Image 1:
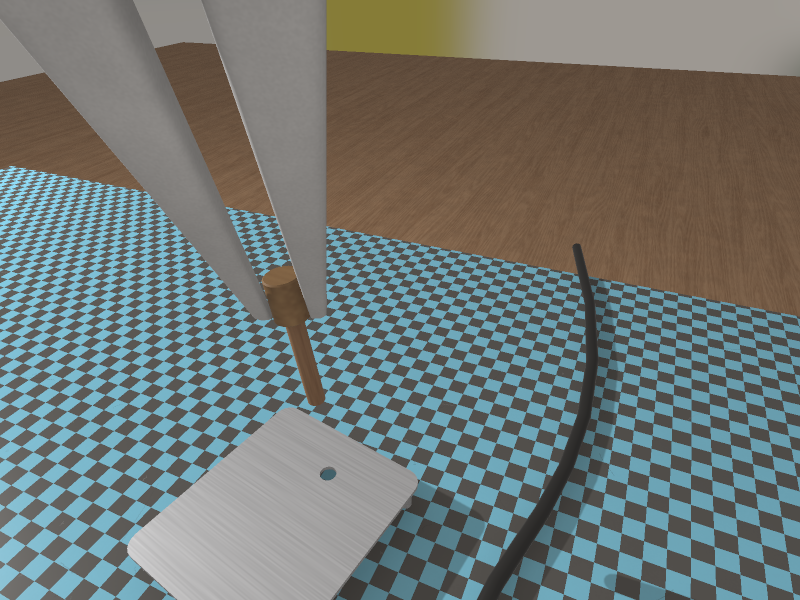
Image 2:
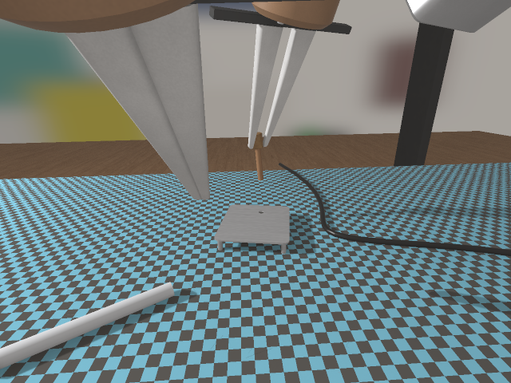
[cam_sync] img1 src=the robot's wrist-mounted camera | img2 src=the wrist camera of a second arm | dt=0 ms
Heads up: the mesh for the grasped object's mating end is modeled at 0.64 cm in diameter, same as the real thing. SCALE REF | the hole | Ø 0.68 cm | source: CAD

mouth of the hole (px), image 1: (328, 473)
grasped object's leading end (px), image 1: (316, 399)
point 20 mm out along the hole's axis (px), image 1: (322, 439)
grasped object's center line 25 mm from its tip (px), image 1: (301, 346)
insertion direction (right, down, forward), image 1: [0.02, 0.83, 0.56]
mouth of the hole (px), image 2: (261, 212)
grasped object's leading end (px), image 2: (260, 179)
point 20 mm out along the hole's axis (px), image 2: (261, 196)
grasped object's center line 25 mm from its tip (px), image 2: (258, 158)
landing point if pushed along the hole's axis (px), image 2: (261, 212)
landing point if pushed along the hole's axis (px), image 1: (328, 473)
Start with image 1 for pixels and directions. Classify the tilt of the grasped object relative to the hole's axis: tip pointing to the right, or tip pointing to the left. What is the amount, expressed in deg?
5.3° right
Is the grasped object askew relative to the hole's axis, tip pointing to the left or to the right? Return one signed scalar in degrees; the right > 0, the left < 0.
5.3
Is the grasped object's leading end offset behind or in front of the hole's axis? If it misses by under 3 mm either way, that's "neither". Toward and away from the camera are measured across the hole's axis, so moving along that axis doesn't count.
neither
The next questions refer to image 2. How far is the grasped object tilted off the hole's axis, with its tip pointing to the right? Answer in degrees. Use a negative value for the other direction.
4.7
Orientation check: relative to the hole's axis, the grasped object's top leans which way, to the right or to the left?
left
